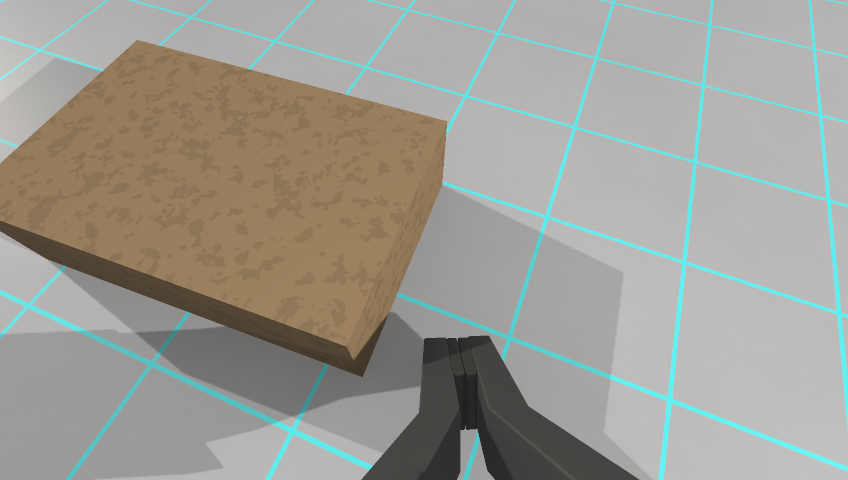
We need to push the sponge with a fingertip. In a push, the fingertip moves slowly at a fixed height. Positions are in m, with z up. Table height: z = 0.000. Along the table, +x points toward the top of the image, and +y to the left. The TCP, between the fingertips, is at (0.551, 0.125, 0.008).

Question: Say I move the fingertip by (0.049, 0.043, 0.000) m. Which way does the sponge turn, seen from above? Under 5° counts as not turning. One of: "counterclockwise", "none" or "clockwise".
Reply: counterclockwise
